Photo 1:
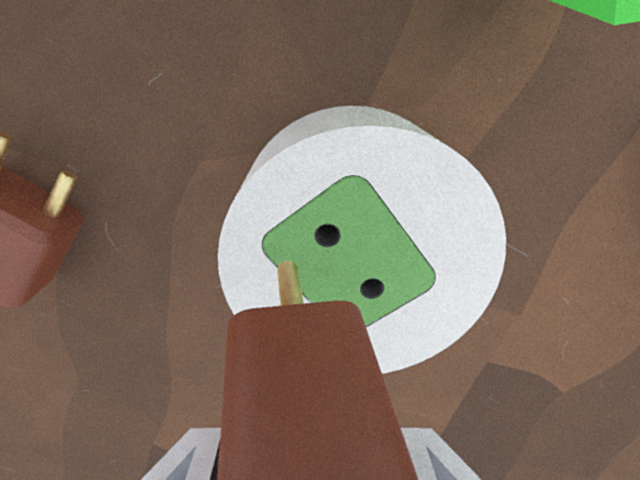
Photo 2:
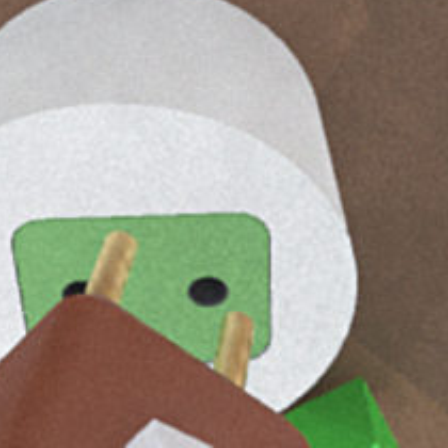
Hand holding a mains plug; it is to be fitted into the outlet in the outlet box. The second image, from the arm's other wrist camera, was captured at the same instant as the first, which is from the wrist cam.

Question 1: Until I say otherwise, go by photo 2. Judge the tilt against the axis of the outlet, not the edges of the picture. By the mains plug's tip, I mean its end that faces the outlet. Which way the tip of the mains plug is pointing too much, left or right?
It points too much to the right.
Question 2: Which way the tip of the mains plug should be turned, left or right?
It should be turned to the left.
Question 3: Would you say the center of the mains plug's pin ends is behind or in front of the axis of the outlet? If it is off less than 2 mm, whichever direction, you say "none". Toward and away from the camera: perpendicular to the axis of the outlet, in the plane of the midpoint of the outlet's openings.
in front
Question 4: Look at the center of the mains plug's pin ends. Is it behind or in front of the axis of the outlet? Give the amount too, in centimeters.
1.44 cm in front
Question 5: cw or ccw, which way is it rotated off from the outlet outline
cw
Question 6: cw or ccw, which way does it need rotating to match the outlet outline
ccw
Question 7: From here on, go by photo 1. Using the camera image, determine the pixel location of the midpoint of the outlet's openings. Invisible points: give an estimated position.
(350, 263)
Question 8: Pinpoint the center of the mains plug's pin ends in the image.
(288, 300)
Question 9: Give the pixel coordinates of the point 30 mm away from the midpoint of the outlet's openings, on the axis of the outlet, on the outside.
(367, 351)
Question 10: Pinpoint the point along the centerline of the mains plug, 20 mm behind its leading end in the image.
(297, 379)
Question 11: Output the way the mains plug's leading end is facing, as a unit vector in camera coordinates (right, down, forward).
[-0.14, -0.54, 0.83]
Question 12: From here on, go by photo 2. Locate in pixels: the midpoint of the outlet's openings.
(145, 293)
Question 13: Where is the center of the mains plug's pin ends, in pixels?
(181, 281)
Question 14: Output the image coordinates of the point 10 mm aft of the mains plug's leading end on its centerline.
(163, 349)
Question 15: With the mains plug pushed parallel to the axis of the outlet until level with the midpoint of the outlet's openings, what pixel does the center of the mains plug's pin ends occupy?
(182, 221)
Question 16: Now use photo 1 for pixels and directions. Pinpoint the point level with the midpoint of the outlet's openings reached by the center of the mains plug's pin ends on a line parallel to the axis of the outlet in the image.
(290, 275)
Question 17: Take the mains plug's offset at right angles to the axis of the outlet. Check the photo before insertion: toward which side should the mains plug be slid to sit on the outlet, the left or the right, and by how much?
The right, 15.0 mm
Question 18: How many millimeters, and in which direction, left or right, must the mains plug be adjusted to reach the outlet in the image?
15.0 mm, right
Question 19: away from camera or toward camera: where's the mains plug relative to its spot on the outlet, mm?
away from camera, 2.8 mm
